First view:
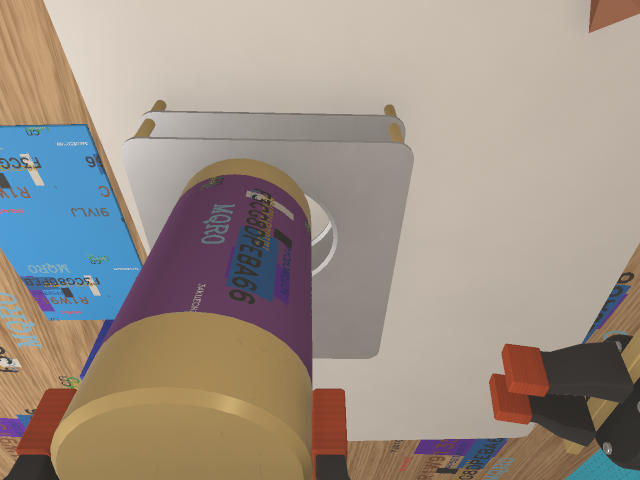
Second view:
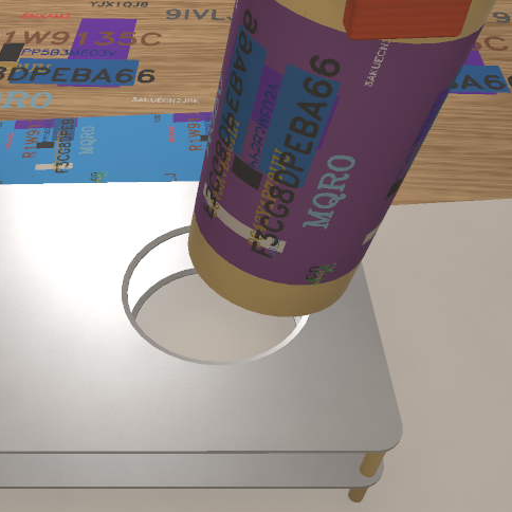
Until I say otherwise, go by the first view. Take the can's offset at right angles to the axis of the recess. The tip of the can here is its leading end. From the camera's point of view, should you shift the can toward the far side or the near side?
The far side
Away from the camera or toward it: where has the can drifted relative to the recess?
Toward it
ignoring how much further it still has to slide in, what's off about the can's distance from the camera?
it's too close
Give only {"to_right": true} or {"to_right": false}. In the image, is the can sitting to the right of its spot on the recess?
{"to_right": false}
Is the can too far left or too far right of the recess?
left
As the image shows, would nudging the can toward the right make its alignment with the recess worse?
No
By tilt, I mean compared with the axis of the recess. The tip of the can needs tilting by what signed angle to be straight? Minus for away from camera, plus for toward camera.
+9°
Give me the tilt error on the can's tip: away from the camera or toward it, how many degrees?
Away from the camera, 9°
